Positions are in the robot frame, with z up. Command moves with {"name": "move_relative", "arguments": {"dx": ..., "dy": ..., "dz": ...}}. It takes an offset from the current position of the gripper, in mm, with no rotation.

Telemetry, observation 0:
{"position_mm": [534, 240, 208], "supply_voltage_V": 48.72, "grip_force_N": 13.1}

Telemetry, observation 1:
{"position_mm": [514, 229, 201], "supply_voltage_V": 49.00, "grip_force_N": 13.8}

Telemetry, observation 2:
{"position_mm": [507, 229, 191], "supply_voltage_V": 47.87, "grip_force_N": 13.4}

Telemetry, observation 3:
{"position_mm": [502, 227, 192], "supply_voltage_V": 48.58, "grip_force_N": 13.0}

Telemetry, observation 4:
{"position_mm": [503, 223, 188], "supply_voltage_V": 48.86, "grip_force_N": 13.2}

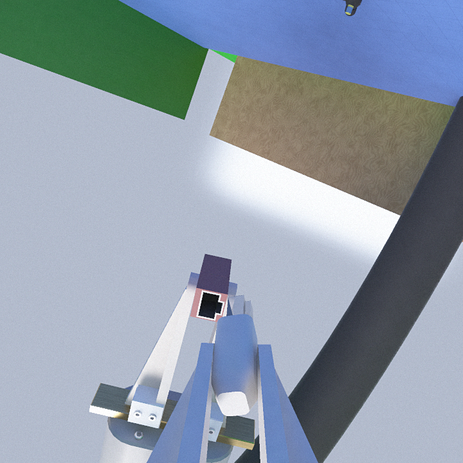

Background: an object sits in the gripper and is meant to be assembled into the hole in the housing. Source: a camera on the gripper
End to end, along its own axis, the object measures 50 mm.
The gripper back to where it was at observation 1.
{"name": "move_relative", "arguments": {"dx": 11, "dy": 6, "dz": 13}}

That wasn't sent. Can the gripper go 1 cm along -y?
{"name": "move_relative", "arguments": {"dx": 0, "dy": -10, "dz": 0}}
